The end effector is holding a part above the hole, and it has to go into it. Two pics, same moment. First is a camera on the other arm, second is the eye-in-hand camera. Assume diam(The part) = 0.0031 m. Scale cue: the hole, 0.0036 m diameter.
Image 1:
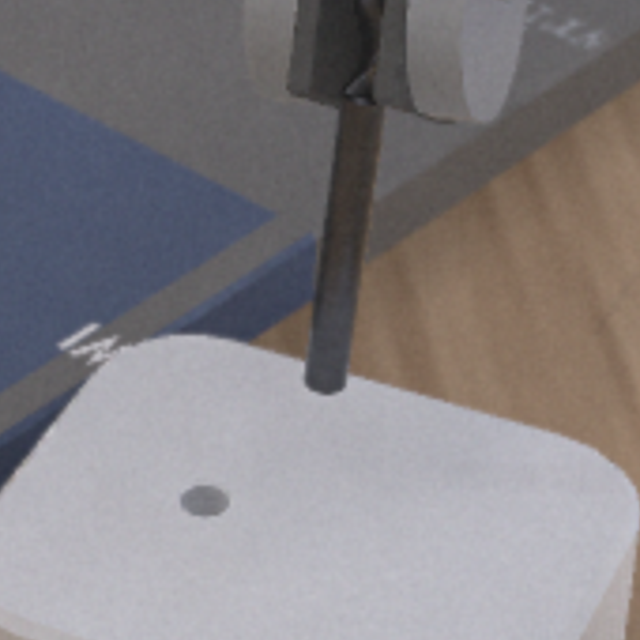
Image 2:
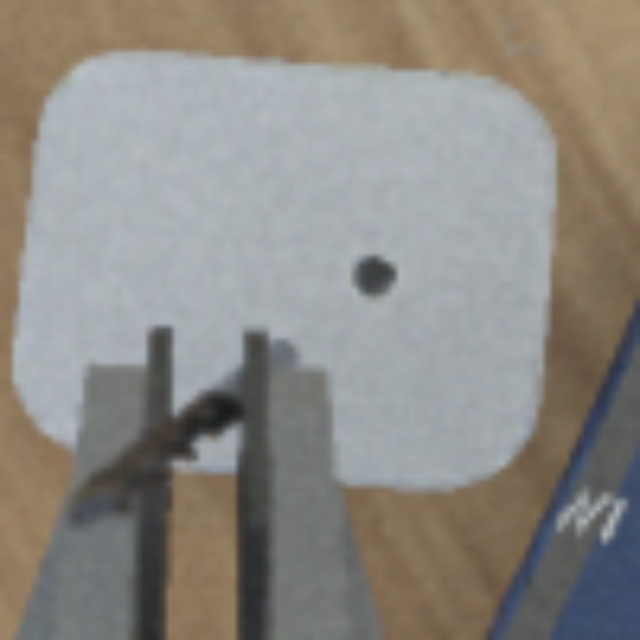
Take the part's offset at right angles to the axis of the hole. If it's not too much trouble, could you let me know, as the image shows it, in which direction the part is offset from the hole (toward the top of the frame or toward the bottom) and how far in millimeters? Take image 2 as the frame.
Toward the bottom of the frame, 5.8 mm
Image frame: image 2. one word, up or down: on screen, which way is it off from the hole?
down
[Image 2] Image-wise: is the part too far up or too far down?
Too far down
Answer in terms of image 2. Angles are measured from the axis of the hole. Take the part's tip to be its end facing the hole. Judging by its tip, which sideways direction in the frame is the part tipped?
Right
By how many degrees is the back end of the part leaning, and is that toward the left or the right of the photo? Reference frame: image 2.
3.9°, toward the left.
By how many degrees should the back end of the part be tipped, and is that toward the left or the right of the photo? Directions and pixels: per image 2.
3.9°, toward the right.
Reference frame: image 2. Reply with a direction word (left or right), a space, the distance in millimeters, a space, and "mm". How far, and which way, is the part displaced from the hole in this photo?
left 6.8 mm
